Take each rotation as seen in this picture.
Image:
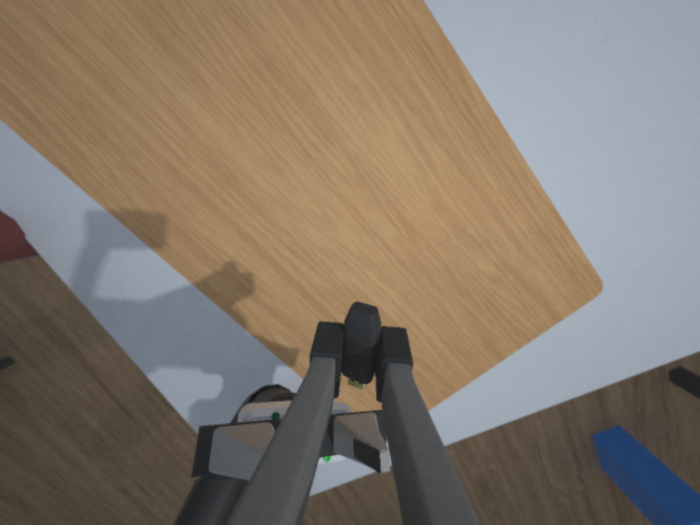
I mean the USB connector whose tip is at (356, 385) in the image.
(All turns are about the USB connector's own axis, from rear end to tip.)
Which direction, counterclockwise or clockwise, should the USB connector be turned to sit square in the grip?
Counterclockwise
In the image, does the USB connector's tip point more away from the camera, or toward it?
Away
